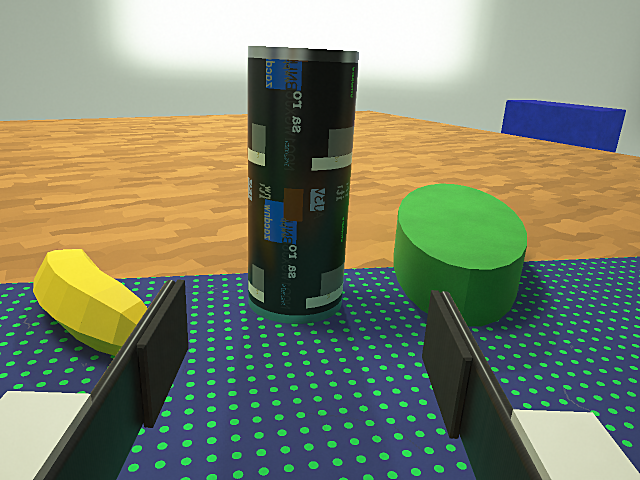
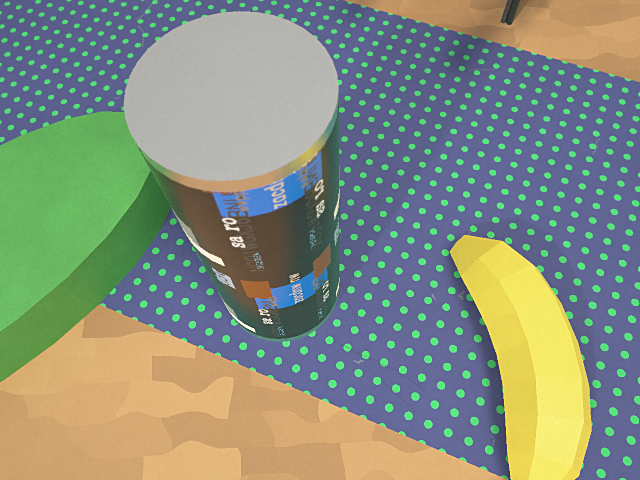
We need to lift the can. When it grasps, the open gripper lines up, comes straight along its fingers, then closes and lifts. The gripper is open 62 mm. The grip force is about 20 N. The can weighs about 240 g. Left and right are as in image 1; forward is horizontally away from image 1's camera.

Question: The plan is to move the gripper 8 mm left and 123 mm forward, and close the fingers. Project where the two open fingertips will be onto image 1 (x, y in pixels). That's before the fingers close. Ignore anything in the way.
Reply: [234, 191] and [360, 197]

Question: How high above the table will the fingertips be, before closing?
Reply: 67 mm

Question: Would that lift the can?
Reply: No

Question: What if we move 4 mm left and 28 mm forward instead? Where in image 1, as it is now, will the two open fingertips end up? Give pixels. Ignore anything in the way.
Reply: [197, 269] and [395, 277]

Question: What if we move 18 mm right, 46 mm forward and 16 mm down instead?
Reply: [271, 292] and [444, 299]

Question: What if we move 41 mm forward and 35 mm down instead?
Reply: [220, 344] and [391, 351]

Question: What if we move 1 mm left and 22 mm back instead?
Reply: [157, 365] and [443, 376]
